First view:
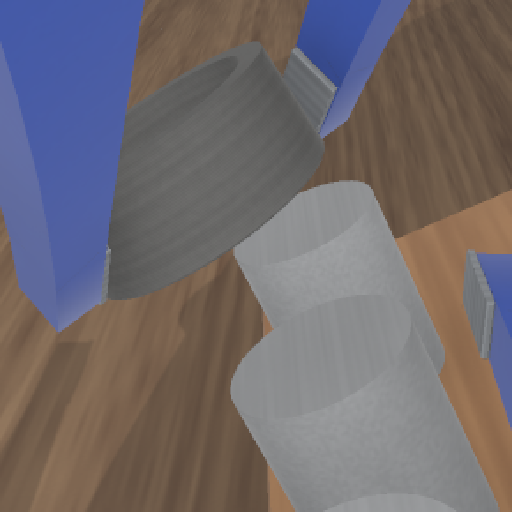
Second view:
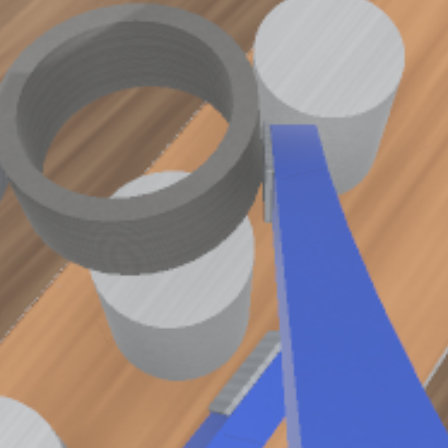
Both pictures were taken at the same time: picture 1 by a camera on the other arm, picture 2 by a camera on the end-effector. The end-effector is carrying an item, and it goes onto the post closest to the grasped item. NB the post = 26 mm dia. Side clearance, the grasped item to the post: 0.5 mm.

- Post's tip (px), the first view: [318, 353]
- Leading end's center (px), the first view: [211, 216]
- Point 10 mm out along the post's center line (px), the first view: [287, 292]
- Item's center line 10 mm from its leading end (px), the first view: [165, 150]
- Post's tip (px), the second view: [170, 246]
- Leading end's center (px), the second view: [141, 165]
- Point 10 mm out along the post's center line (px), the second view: [167, 222]
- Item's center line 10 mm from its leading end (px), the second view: [129, 123]
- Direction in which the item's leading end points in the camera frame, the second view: [0.07, 0.56, 0.83]
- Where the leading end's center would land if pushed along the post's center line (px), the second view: [151, 229]
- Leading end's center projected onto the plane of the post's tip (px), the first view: [290, 363]
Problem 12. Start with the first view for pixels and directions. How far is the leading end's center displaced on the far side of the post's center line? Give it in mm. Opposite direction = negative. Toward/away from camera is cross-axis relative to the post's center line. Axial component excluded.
1
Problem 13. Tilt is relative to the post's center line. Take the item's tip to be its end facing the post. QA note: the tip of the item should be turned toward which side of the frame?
Left
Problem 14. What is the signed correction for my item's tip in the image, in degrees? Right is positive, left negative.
-7°
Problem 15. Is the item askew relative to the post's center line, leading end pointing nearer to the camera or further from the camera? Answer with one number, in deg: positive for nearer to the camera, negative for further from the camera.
4
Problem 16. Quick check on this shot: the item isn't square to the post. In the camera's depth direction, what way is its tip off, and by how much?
Toward the camera, 4°
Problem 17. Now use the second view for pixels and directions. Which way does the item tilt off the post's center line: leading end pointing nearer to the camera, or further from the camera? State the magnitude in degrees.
7° nearer
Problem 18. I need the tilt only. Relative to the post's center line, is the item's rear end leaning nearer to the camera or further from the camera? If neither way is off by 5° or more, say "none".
Further
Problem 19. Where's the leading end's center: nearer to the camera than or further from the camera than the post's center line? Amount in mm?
3 mm further
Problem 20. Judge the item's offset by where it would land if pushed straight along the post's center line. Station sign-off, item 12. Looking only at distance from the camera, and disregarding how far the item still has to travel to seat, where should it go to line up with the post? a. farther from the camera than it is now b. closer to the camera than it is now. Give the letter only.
b
